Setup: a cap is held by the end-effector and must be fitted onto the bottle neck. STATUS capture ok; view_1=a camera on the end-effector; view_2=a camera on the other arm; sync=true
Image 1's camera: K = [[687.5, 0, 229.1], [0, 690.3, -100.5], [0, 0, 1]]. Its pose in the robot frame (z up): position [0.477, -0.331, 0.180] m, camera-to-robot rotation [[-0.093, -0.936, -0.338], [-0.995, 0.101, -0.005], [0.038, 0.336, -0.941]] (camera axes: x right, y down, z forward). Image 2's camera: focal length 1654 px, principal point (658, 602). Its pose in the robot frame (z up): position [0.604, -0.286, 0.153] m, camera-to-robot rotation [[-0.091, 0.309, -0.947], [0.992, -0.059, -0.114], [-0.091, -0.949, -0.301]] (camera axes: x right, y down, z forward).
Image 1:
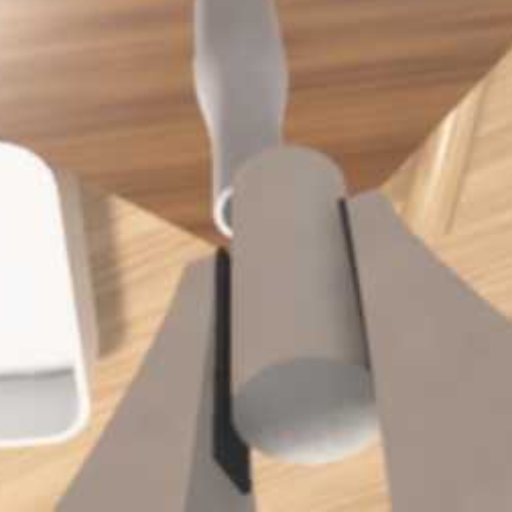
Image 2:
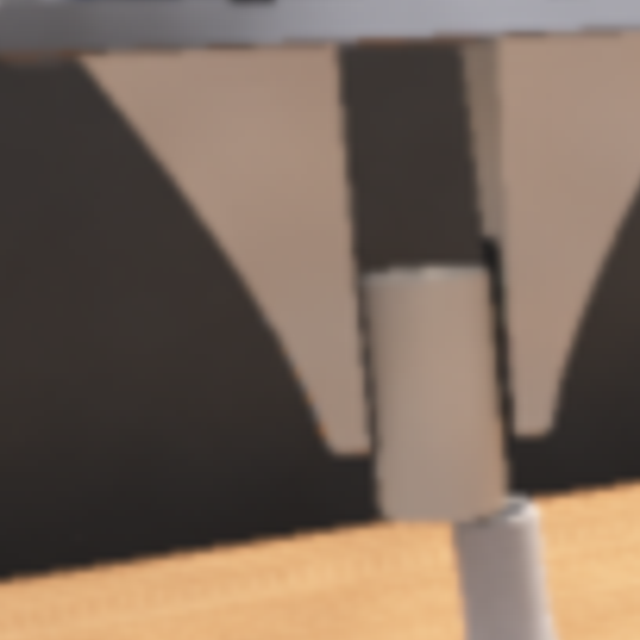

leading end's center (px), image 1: (287, 190)
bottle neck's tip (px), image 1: (253, 212)
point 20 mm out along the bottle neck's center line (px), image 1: (266, 344)
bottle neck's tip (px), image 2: (493, 511)
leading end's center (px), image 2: (444, 509)
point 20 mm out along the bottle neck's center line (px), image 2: (473, 356)
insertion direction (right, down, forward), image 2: [0.09, 0.95, 0.30]
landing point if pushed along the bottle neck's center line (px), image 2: (446, 523)
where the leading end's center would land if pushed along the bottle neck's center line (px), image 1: (286, 180)
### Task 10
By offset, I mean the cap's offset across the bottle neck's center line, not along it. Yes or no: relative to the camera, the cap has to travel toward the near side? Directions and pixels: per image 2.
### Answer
No
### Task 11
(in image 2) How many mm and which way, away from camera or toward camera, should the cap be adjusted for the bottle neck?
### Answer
3.7 mm away from the camera.
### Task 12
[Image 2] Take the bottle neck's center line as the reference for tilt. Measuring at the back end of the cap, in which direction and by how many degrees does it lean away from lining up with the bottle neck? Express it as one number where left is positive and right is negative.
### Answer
-2.3°
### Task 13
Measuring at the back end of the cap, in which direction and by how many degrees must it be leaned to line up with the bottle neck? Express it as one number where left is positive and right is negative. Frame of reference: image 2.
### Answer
+2.3°
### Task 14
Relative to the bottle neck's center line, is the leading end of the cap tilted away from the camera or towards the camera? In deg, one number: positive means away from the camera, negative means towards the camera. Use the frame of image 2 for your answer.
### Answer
0.0
